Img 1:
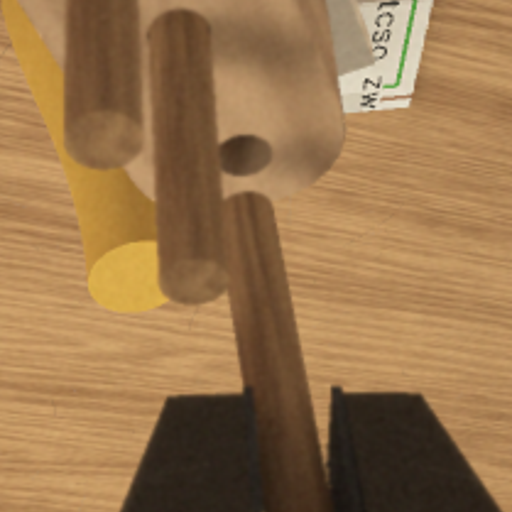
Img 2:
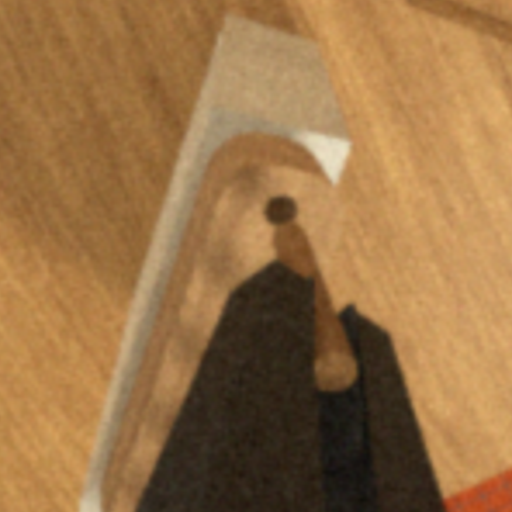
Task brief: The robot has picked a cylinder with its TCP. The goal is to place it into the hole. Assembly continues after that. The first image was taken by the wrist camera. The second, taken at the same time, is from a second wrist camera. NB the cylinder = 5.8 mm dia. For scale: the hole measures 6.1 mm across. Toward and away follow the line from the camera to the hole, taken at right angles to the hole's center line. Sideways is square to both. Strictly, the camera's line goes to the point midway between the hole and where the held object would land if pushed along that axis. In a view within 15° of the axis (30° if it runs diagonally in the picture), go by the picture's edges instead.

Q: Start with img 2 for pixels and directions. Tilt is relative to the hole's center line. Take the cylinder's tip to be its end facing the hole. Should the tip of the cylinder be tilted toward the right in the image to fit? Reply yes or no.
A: no
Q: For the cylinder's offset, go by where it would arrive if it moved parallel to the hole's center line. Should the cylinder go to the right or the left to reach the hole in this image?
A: The right
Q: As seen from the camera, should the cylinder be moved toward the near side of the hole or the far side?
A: near
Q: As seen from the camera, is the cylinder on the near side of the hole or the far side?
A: far
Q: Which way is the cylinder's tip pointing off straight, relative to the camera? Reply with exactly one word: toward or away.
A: away
